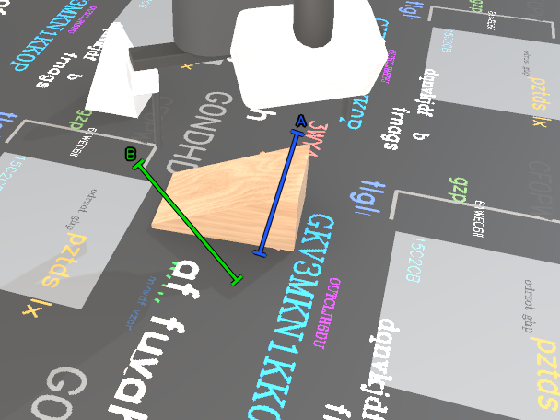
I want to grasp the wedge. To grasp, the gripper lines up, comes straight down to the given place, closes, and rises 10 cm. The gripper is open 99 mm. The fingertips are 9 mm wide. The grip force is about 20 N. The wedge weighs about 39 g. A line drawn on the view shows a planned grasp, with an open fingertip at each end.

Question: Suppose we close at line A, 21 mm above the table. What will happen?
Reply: It's held firmly, and lifts cleanly.
